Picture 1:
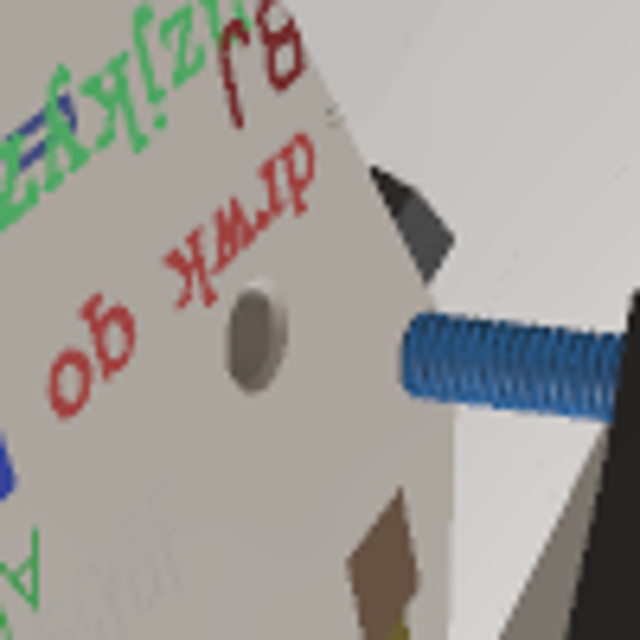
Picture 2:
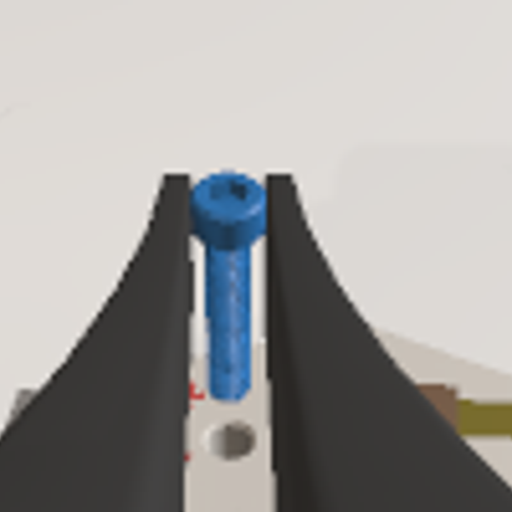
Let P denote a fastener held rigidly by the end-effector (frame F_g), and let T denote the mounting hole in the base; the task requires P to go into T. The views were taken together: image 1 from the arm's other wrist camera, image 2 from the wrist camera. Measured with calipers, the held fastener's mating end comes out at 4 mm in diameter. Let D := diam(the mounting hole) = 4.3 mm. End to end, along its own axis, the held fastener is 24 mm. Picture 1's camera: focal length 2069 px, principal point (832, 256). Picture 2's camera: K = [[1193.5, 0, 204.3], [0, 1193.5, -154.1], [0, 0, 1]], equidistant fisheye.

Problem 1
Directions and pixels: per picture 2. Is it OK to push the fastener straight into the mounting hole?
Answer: Yes. It's lined up and straight, so guide it straight in.
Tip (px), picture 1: (417, 354)
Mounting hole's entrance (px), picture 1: (257, 336)
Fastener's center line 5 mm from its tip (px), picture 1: (523, 367)
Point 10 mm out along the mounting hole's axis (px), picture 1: (462, 360)
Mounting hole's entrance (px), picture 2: (229, 439)
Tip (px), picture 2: (228, 388)
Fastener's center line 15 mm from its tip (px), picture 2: (228, 274)
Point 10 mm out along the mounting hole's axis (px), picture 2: (229, 373)
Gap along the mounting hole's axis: 8 mm
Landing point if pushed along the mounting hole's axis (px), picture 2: (229, 439)
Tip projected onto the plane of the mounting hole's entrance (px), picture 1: (257, 335)
